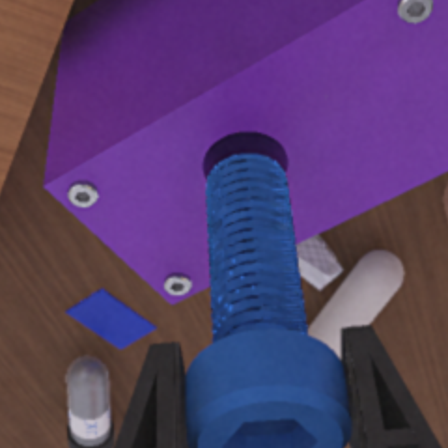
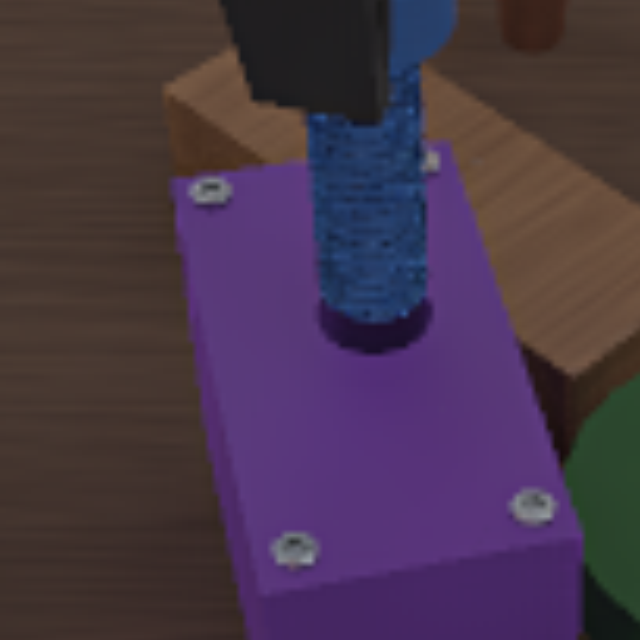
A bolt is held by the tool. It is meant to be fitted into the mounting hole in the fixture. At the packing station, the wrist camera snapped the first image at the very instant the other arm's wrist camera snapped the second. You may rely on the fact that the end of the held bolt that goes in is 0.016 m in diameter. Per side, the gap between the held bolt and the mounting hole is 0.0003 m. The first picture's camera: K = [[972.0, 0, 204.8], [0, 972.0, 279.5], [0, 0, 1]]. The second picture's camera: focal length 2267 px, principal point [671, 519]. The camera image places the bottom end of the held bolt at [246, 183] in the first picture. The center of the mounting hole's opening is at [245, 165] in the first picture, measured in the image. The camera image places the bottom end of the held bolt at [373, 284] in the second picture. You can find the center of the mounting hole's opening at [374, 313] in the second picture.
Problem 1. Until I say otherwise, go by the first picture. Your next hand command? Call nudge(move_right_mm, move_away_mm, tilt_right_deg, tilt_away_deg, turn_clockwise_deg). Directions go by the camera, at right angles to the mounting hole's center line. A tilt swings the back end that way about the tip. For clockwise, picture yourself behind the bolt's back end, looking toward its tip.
nudge(0.1, 0.1, 0, 0, 0)
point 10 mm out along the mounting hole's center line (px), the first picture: [248, 200]
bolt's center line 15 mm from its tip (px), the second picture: [369, 204]
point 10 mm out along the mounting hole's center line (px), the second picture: [371, 261]
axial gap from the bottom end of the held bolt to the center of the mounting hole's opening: 5.4 mm
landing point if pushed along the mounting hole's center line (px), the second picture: [375, 312]
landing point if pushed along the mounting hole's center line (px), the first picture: [244, 165]
